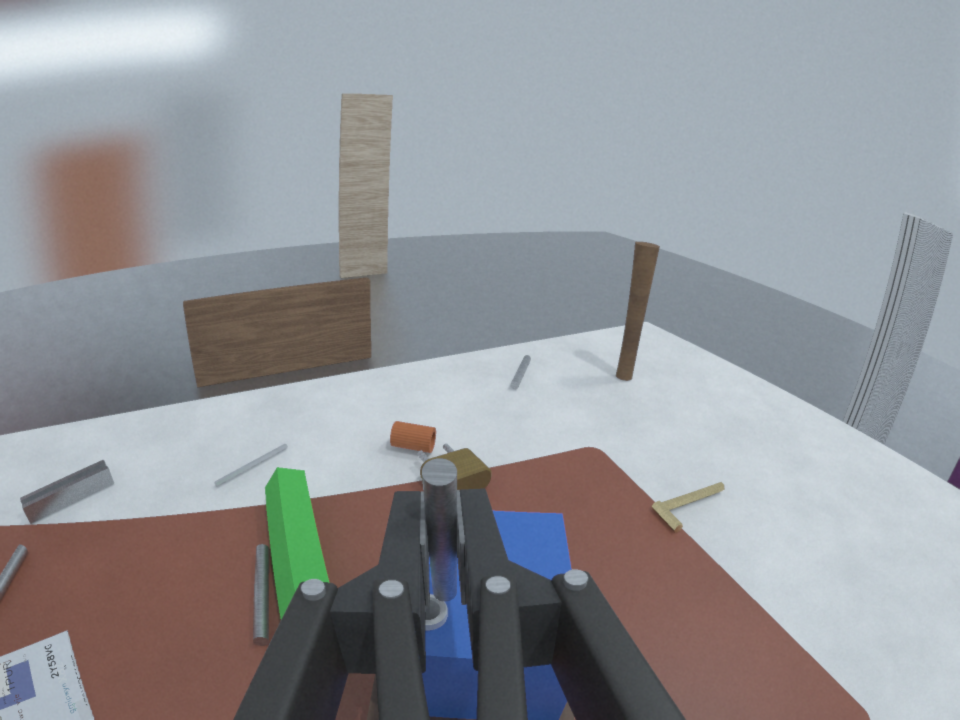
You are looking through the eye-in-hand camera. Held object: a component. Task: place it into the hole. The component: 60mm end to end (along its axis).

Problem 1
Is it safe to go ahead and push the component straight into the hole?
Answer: No. Tilt the component's back end 2 degrees right and 13 degrees away from the camera, pivoting on its tip. Shift the component 0.0055 m left and 0.0031 m toward the camera. Then push it straight in.
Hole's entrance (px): [427, 608]
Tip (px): [444, 590]
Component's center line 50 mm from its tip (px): [440, 499]
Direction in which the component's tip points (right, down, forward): [-0.05, 0.79, 0.61]
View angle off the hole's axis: 36 degrees
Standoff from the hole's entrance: 0.0054 m
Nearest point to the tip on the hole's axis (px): [426, 598]
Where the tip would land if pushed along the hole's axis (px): [444, 601]
